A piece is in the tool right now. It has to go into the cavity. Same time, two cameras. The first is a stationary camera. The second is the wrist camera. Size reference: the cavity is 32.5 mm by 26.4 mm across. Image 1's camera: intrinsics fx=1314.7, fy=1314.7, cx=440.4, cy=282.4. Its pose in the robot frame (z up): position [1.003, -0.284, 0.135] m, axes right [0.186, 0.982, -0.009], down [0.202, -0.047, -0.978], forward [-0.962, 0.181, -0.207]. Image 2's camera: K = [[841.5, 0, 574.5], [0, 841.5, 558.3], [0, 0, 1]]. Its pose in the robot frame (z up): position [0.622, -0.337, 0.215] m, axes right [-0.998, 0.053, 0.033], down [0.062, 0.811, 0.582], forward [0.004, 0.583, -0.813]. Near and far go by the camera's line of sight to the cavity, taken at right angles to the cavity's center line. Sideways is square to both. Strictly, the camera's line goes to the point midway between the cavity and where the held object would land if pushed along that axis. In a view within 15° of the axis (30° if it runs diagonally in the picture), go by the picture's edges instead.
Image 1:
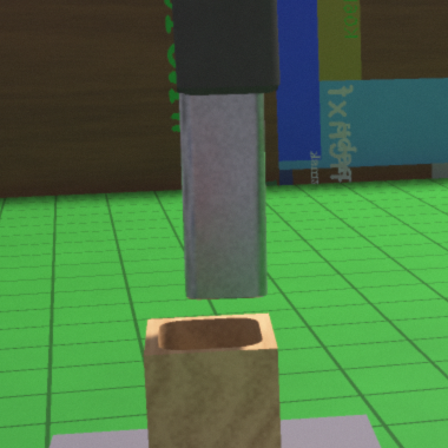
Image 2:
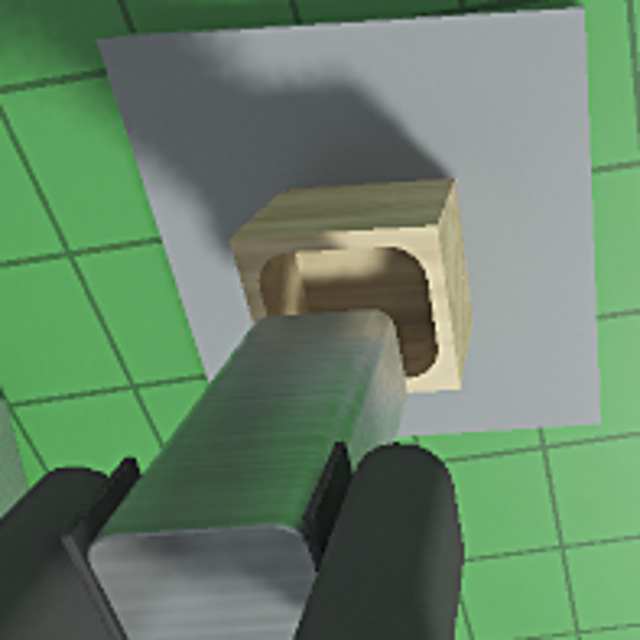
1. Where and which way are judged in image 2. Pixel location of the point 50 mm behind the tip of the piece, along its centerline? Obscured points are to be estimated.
(260,511)

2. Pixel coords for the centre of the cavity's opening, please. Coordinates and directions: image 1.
(209,333)

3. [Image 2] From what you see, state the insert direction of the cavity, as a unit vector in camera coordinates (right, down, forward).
[-0.03, -0.58, 0.81]

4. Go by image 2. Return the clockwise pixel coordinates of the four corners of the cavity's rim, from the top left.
(250,255), (422,244), (442,375), (285,385)

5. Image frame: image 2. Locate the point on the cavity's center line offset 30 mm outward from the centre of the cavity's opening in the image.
(318,380)

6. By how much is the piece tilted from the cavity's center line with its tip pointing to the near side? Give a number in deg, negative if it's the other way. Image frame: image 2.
+1

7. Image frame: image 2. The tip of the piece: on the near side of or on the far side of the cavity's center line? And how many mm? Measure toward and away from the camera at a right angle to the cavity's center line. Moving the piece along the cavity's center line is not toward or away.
Far side, 4.9 mm

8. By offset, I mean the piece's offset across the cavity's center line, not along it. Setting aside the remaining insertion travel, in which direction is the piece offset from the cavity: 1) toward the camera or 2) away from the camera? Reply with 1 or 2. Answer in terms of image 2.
2

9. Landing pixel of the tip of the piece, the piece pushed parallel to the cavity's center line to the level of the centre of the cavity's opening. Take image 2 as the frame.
(344,340)

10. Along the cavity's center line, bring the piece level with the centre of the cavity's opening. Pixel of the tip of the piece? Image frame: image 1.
(227,334)

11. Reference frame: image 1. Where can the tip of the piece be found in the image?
(225,288)

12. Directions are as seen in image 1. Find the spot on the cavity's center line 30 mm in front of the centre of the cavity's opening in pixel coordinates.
(204,219)

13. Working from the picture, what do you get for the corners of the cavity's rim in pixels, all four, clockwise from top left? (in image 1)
(159,321), (257,316), (264,345), (157,351)

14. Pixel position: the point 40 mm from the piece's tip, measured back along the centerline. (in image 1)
(221,132)

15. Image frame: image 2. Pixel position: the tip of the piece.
(331,365)

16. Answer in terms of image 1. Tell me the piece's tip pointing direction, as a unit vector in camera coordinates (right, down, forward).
[-0.01, 0.98, 0.21]

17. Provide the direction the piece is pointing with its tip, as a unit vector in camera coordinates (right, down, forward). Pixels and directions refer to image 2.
[-0.03, -0.60, 0.80]

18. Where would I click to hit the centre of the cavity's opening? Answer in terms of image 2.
(351,318)

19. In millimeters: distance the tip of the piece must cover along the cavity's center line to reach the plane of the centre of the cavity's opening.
12.3 mm
